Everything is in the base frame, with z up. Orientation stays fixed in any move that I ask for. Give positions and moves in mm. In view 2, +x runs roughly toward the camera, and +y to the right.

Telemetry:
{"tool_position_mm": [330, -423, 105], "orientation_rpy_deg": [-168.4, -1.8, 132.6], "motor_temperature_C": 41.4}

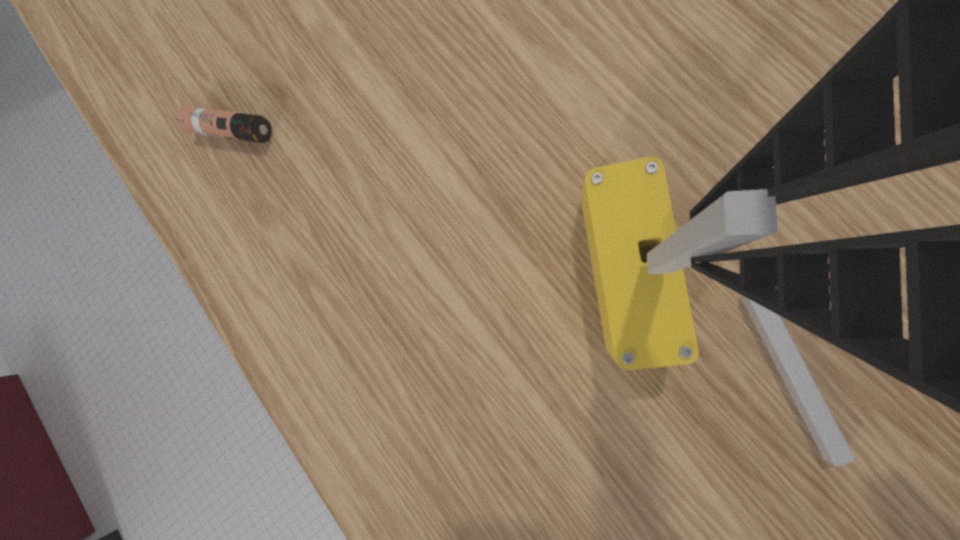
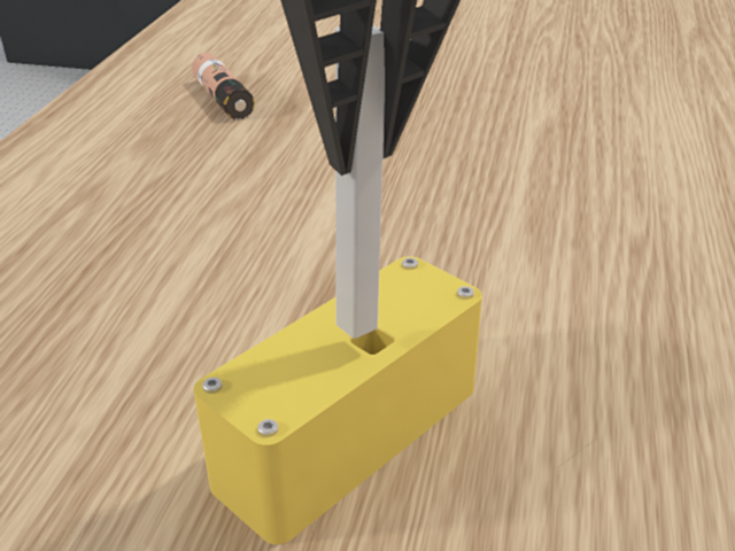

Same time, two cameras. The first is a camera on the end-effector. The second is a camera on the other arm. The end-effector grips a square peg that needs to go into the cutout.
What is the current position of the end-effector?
[330, -423, 105]
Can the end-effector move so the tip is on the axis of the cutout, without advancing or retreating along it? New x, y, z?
[325, -419, 105]
